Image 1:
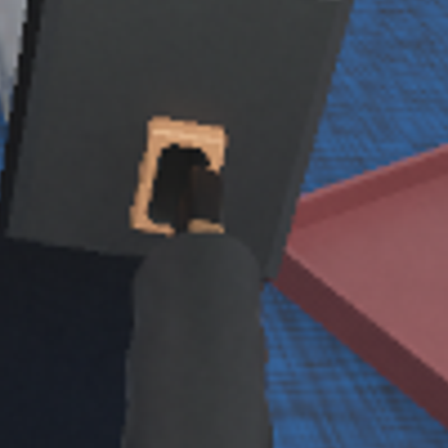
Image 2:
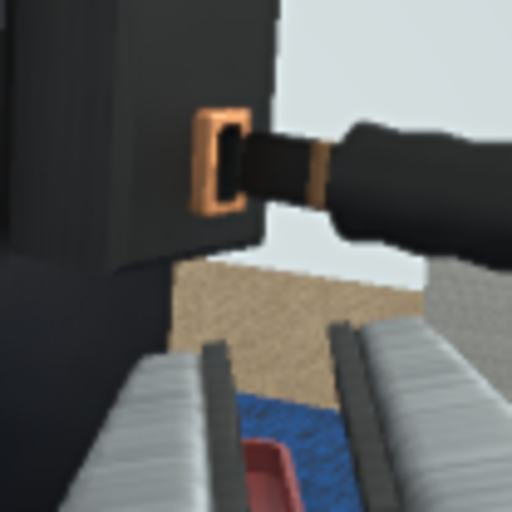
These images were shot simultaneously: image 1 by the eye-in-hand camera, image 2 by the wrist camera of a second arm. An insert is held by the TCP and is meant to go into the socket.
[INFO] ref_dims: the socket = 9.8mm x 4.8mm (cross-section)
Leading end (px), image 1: (197, 197)
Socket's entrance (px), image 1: (177, 187)
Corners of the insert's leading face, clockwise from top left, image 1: (191, 164), (221, 171), (202, 229), (173, 222)
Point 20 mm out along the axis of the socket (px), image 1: (175, 303)
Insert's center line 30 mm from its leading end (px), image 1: (197, 387)
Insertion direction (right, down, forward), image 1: [0.00, -0.49, 0.87]
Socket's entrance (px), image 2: (229, 163)
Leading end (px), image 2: (249, 162)
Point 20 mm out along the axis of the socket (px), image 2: (360, 186)
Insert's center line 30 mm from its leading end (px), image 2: (454, 198)
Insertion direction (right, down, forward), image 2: [-0.74, -0.17, 0.65]
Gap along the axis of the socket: 1.6 mm
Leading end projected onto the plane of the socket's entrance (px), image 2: (239, 161)
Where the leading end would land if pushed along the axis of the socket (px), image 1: (197, 189)
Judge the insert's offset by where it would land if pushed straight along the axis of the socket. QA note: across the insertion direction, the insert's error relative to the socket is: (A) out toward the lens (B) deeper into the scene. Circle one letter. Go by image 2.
B
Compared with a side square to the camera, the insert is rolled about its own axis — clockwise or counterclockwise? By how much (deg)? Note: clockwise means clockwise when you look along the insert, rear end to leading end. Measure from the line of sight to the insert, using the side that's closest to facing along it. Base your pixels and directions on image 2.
Can't tell exactly from this view: somewhere between 11 deg clockwise and 18 deg counterclockwise. I'd look again from closer, or from another side.
